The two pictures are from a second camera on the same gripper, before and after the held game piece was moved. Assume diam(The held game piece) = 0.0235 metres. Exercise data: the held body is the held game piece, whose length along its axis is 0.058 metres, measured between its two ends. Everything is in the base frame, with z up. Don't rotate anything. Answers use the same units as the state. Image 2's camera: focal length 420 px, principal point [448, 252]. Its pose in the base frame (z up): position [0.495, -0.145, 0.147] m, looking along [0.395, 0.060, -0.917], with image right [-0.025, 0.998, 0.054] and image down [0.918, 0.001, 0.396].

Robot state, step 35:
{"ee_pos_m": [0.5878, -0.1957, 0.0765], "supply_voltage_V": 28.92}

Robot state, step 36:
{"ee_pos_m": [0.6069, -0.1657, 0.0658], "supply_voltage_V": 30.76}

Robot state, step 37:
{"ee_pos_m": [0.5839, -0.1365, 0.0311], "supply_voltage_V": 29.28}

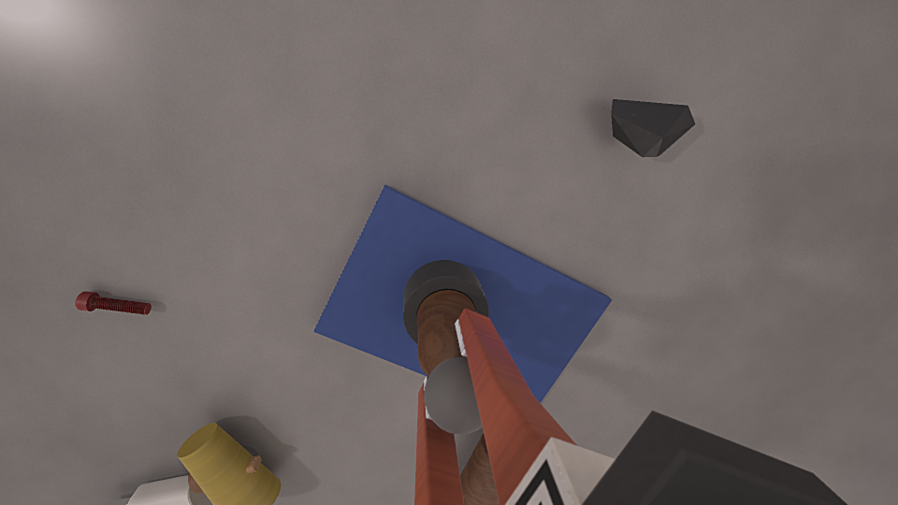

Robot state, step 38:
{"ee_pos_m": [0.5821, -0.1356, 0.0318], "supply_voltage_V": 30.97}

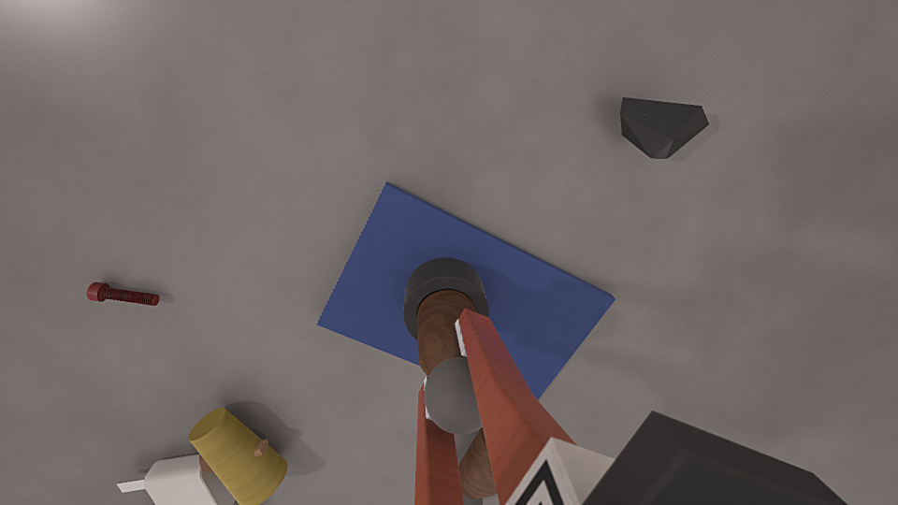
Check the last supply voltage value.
30.97 V

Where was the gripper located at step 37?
[0.5839, -0.1365, 0.0311]

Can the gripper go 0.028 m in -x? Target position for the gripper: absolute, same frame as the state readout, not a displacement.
[0.5541, -0.1356, 0.0318]
